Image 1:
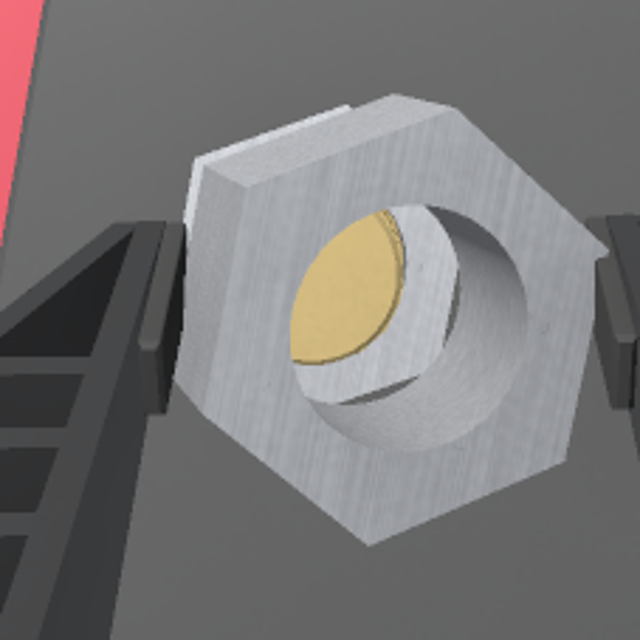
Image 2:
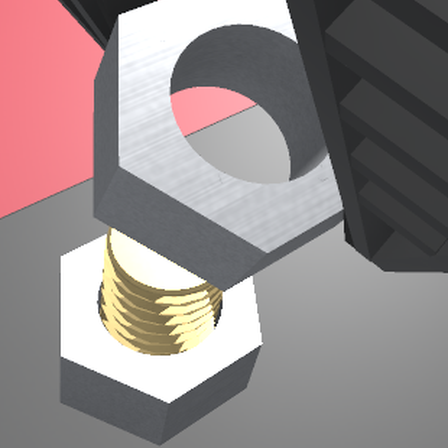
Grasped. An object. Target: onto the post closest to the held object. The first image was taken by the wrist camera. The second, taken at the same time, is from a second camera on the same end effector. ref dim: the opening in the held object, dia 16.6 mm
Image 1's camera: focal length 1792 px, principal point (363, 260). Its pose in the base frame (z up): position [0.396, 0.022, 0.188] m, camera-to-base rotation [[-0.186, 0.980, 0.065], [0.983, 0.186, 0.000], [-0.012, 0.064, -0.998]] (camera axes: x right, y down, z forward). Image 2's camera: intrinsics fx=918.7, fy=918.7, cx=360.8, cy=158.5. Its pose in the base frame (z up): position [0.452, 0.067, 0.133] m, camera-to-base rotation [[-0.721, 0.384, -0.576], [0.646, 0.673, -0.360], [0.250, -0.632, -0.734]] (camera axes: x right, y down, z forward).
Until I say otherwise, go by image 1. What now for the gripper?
Tilt the object's back end 17° left and 5° toward the top of the picture, pivoting on its leading end. Move the object 4.0 mm left. Then push it straight on.
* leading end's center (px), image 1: (353, 293)
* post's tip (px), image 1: (310, 275)
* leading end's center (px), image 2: (217, 156)
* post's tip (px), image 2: (171, 239)
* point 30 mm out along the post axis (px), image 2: (201, 66)
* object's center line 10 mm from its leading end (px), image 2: (245, 117)
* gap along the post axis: 19.6 mm
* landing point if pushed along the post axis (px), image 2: (195, 258)
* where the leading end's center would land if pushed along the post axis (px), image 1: (357, 274)

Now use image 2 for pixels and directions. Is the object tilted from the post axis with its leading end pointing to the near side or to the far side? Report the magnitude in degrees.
far side, 15°

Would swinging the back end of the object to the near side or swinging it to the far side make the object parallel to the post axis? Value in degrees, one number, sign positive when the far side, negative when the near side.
15
